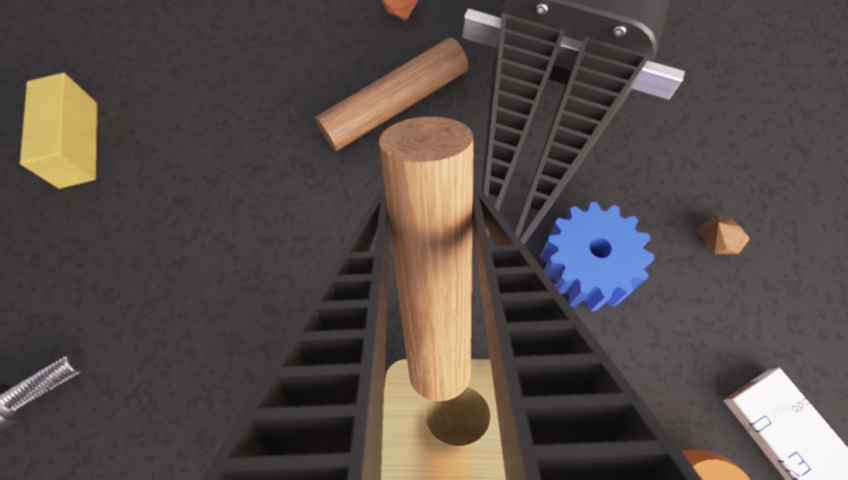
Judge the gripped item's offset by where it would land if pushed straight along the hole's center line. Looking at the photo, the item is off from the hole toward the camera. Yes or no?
No
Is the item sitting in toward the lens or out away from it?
out
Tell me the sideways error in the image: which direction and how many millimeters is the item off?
Left, 6.0 mm
